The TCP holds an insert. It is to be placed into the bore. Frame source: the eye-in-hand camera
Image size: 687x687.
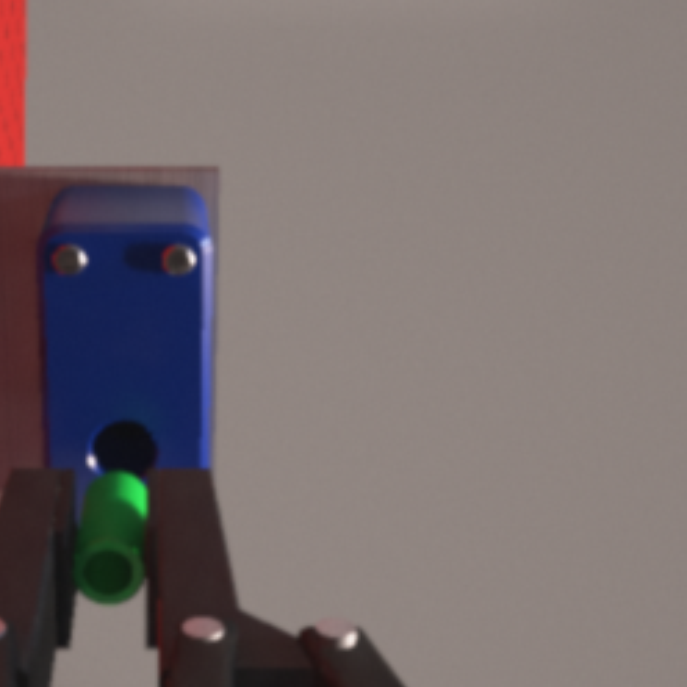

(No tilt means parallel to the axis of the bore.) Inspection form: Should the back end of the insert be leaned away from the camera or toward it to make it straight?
The back end should be leaned 2° away from the camera.
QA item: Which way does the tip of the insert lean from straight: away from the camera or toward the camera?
The tip leans 2° away from the camera.
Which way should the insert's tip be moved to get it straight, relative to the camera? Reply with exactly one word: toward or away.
toward
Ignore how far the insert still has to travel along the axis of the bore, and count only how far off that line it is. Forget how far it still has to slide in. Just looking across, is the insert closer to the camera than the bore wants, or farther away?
farther away
